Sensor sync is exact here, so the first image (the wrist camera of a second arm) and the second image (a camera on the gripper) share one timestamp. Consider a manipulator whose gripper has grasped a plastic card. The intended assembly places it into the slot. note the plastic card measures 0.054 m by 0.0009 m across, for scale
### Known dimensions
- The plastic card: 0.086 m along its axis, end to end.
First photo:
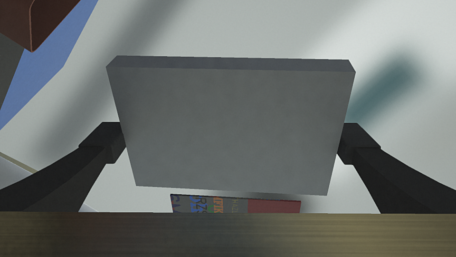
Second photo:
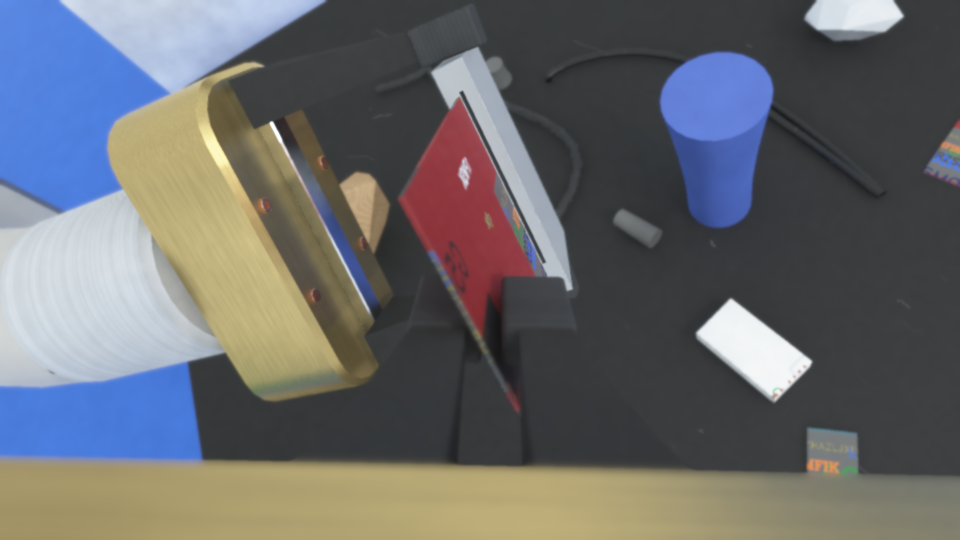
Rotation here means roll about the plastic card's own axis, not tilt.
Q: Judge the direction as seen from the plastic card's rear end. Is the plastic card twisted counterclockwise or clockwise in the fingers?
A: counterclockwise
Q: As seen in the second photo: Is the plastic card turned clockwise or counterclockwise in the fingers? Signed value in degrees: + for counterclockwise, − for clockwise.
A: 26.6
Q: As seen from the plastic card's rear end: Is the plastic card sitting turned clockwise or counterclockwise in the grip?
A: counterclockwise
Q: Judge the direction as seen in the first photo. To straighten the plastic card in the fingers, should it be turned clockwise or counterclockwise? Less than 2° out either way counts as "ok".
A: counterclockwise
